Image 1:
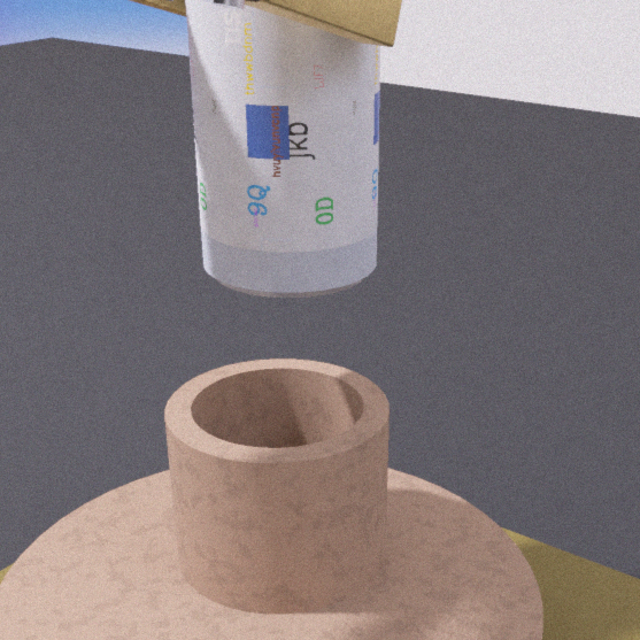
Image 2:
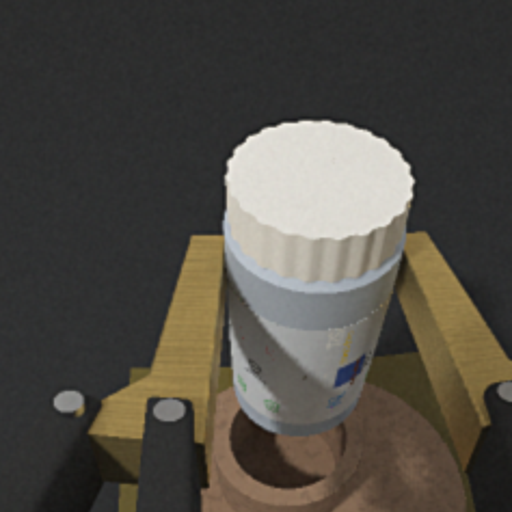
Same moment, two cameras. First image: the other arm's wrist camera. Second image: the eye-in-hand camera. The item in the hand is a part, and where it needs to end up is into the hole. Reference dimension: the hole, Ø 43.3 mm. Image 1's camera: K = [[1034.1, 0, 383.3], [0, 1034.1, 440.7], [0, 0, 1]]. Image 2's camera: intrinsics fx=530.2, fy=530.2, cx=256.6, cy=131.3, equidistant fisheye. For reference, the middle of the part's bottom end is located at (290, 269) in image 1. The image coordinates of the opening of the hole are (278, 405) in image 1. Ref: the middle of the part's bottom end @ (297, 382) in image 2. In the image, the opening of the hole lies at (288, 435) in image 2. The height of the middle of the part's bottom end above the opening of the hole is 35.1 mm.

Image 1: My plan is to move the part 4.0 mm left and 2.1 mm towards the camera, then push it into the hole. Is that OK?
Yes. It's already straight, so go ahead.
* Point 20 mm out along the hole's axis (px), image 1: (275, 331)
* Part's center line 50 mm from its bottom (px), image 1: (285, 45)
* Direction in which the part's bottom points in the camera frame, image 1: [-0.02, 0.87, 0.49]
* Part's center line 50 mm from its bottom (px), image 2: (308, 287)
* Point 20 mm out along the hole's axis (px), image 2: (291, 413)
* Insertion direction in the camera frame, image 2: [0.00, 0.83, 0.56]
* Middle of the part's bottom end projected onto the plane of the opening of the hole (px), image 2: (291, 425)
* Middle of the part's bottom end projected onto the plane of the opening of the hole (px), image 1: (293, 401)
